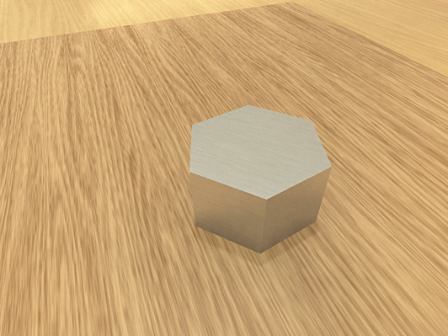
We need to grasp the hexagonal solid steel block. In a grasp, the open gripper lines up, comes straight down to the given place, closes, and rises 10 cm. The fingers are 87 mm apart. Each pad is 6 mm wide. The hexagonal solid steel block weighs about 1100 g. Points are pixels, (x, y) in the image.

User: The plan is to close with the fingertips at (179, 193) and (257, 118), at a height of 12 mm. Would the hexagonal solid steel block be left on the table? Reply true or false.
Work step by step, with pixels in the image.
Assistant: Way in: clear.
The fingers overlap it by 28 mm from their tips.
They meet a corner or a slope.
That's too steep for friction to hold.
Answer: true
